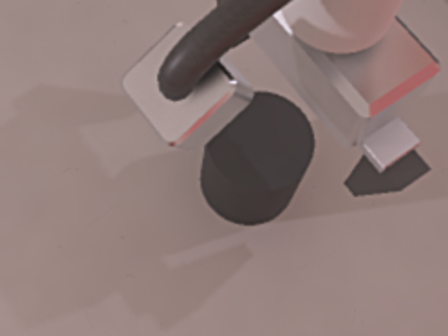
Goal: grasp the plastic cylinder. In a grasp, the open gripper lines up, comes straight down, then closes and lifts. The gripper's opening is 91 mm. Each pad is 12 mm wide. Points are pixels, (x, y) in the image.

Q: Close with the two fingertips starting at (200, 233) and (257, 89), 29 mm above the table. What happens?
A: It's held firmly, and lifts cleanly.
